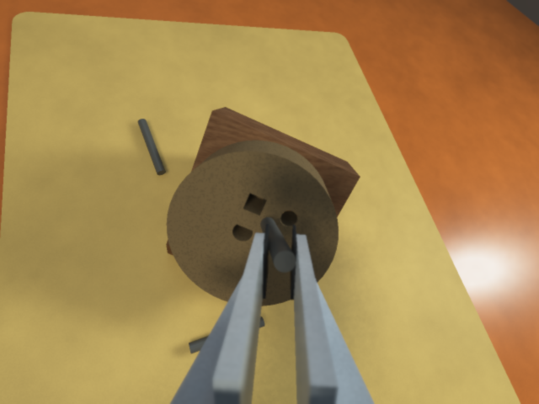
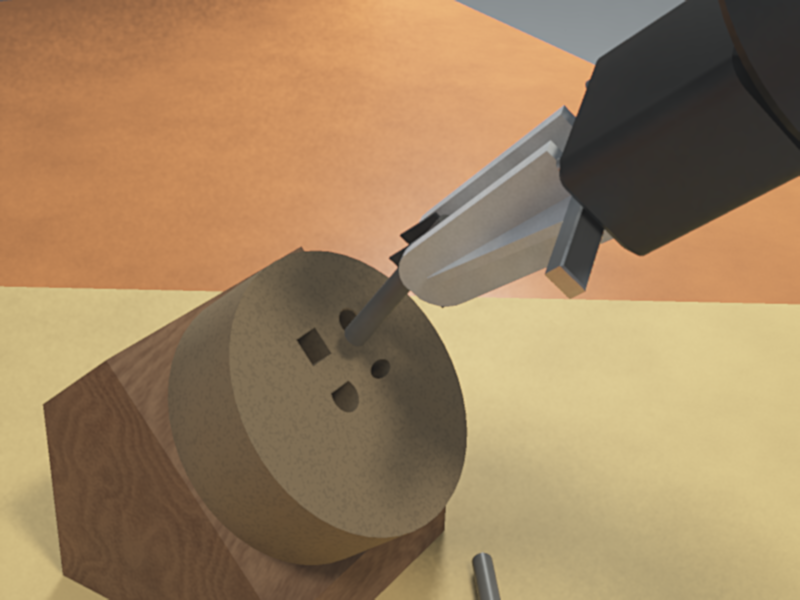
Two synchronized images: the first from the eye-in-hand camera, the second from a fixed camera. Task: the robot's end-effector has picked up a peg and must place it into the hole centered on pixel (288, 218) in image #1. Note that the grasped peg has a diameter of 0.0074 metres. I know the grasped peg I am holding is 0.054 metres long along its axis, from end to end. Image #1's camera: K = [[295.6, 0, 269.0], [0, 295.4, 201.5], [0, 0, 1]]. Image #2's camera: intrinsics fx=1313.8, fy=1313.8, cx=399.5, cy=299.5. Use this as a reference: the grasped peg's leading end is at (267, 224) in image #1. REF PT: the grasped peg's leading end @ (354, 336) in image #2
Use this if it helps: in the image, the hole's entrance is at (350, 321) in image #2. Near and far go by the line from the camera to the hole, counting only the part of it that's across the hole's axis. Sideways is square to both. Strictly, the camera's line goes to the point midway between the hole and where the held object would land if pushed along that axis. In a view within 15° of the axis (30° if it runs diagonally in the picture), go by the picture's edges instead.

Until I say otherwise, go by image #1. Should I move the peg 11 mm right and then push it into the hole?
No. Swing the peg's back end 9° left and 13° farther from the camera, pivoting on its tip. Then make that move, and push it straight in.
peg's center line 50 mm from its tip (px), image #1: (283, 257)
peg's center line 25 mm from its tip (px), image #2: (397, 287)
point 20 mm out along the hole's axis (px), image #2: (391, 297)
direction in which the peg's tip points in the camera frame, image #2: [-0.52, 0.60, 0.60]
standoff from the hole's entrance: 8 mm
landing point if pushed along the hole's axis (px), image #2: (339, 345)
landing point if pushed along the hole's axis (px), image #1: (268, 218)

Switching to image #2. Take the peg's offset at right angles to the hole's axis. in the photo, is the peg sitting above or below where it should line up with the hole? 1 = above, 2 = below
2

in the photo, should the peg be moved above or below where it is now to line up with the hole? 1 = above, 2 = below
1
